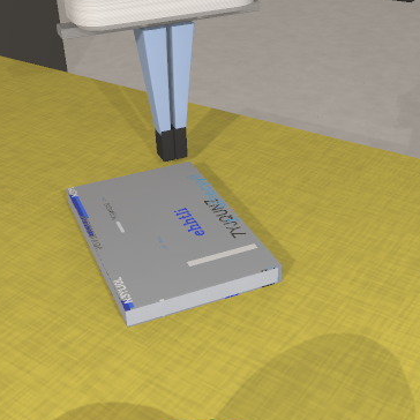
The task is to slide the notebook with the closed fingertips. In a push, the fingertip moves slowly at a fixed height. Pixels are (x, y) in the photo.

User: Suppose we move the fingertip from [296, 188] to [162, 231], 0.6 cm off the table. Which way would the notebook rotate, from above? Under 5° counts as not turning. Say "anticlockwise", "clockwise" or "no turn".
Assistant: no turn
